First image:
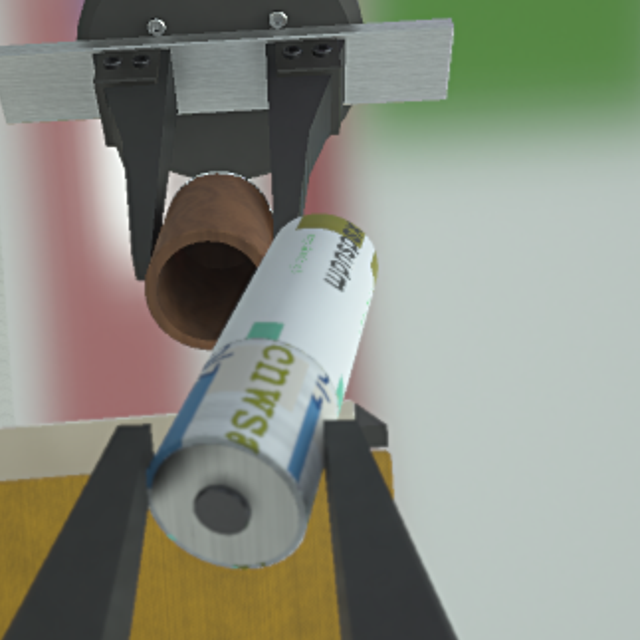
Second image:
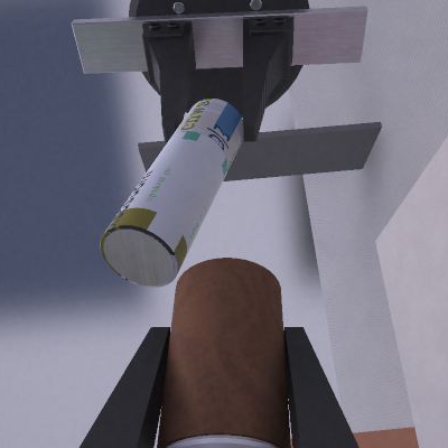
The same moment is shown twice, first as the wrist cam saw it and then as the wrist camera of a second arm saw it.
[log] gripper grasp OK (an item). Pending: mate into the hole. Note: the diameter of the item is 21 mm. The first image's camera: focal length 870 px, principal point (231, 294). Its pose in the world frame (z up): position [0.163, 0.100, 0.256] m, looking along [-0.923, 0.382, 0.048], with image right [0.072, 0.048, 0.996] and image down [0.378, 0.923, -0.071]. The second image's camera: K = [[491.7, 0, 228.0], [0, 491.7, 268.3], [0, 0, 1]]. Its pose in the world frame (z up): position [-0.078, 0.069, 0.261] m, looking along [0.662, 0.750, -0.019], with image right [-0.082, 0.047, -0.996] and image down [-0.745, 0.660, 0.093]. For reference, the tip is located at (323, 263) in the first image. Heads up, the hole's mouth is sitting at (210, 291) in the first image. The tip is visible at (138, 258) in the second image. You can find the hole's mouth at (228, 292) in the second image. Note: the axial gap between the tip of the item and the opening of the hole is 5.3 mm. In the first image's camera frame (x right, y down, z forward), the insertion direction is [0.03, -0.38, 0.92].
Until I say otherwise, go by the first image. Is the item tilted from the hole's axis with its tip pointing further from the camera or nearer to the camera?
Nearer
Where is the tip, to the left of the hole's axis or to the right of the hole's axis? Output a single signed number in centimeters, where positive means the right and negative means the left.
2.23
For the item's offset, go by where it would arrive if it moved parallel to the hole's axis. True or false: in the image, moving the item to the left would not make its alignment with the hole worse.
True
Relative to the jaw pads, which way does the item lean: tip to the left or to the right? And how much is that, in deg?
14 deg right
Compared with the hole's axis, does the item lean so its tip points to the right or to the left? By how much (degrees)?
14 deg right
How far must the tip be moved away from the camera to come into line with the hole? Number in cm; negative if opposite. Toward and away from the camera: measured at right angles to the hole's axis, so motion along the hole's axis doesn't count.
0.78
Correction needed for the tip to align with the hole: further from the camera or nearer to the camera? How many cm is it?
0.78 cm further
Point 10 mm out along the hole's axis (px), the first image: (207, 311)
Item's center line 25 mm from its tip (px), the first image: (297, 327)
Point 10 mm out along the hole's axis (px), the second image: (229, 262)
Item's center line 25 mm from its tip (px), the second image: (172, 201)
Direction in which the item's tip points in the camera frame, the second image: [-0.26, 0.67, -0.69]
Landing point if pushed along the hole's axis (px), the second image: (135, 274)
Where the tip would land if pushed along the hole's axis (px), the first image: (321, 254)
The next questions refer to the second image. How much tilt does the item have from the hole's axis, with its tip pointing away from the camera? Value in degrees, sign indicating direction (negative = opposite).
-2
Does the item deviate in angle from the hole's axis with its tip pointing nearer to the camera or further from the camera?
Nearer
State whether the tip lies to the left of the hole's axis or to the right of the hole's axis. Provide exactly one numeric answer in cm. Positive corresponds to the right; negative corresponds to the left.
-2.34
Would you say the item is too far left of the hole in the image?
Yes
